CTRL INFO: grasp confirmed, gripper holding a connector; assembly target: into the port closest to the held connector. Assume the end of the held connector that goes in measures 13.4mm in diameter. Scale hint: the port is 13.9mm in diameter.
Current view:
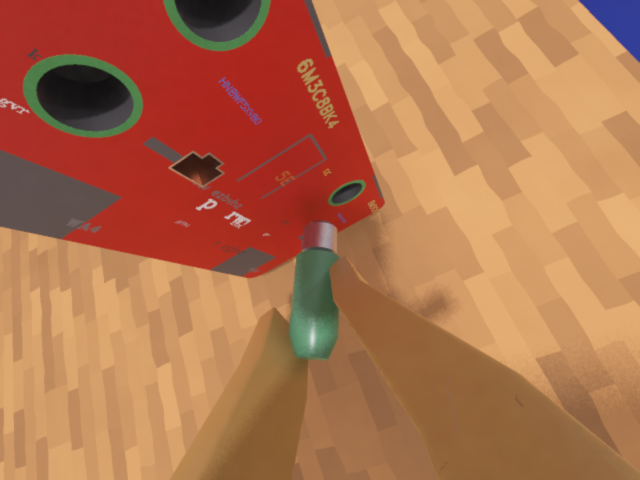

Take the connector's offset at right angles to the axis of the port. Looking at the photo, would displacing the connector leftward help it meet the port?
No

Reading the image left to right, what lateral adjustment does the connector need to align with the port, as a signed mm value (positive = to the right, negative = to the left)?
+15.2 mm

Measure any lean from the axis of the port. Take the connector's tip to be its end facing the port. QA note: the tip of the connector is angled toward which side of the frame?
Right

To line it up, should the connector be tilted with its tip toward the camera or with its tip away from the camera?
Tilt it 11° with its tip toward the camera.
